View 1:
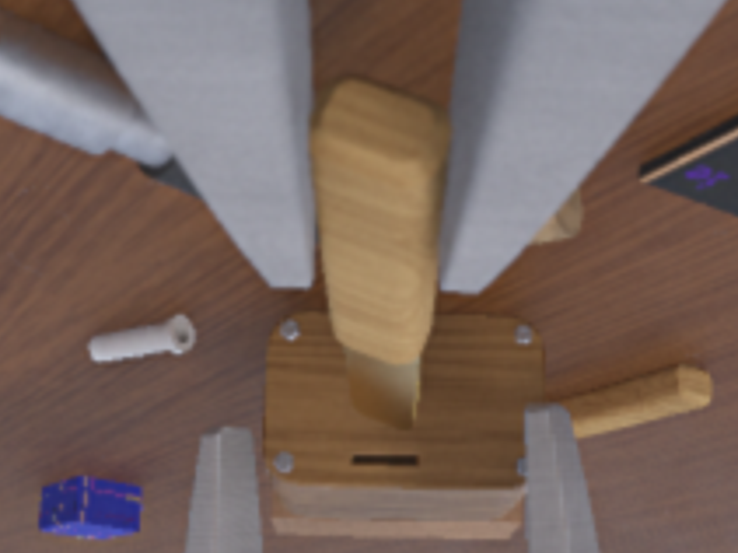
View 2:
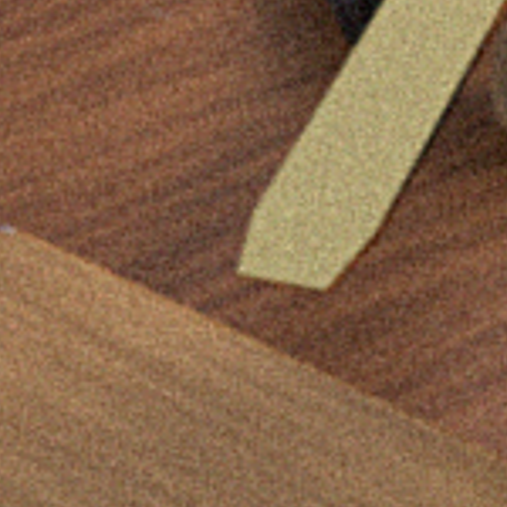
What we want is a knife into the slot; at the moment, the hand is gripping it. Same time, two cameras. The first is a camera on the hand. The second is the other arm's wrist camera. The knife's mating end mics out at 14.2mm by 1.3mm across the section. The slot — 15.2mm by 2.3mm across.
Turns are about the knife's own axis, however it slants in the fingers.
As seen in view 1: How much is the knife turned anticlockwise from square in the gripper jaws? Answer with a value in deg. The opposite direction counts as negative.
-21
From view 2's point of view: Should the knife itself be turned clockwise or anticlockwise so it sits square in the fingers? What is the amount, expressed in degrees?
clockwise, 21 deg
